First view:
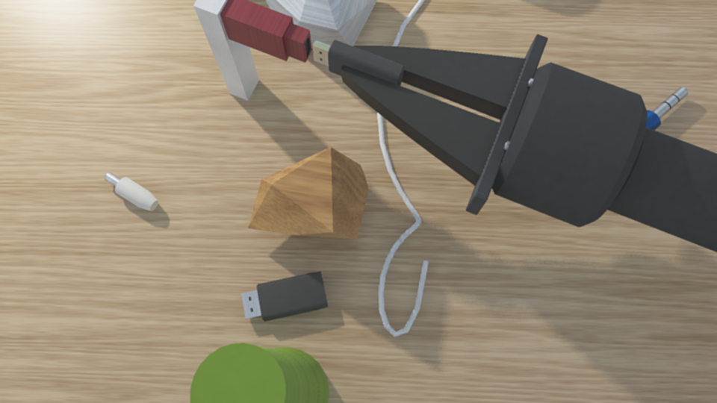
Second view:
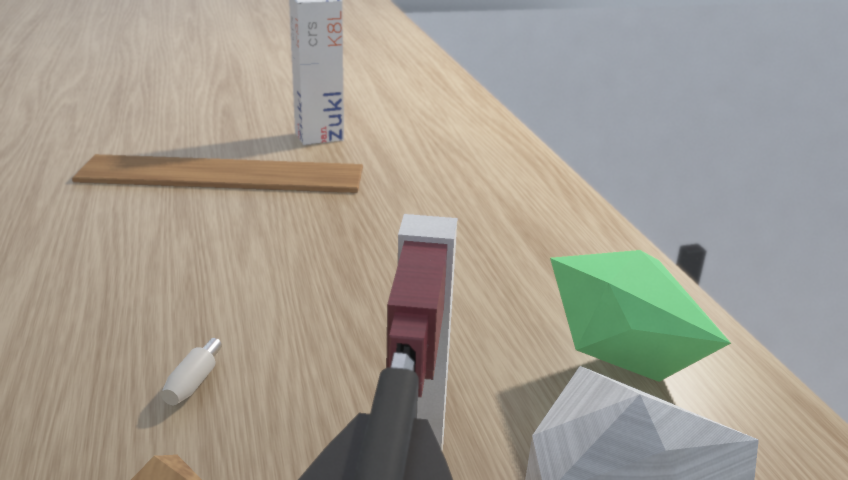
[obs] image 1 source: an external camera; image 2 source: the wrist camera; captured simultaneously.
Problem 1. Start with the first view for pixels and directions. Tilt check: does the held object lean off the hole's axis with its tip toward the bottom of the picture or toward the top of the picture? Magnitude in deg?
0.0°

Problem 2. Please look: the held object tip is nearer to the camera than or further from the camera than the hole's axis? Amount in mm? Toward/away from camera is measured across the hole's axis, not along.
0.0 mm

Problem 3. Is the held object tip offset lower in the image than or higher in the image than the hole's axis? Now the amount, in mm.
0.0 mm

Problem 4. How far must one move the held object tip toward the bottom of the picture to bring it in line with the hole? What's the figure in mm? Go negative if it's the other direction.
0.0
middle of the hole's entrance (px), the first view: (308,46)
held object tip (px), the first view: (314,49)
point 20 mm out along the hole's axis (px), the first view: (345,61)
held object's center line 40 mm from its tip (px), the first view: (390,78)
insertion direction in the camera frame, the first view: [-0.92, -0.37, 0.11]
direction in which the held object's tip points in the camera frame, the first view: [-0.92, -0.37, 0.11]
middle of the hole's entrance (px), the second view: (405,368)
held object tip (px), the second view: (403,377)
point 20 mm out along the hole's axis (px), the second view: (393,425)
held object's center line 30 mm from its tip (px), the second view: (384,471)
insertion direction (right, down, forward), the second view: [0.10, -0.47, 0.88]
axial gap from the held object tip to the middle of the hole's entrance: 3.6 mm
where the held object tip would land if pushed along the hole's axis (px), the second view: (405,367)
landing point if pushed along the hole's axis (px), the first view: (308,46)
